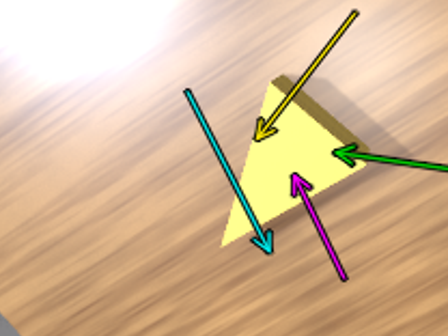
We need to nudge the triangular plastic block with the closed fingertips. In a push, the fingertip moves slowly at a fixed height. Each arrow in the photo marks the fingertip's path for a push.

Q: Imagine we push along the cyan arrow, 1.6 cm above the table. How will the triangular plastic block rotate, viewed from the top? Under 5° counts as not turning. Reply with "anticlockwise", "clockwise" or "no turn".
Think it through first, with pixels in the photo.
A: The push goes from [187, 91] to [269, 251].
In the photo, it goes mostly down.
The center of mass is at [291, 158].
The push's line passes left of the center of mass.
Pushing down, left of the center of mass, turns it counterclockwise.
Answer: anticlockwise
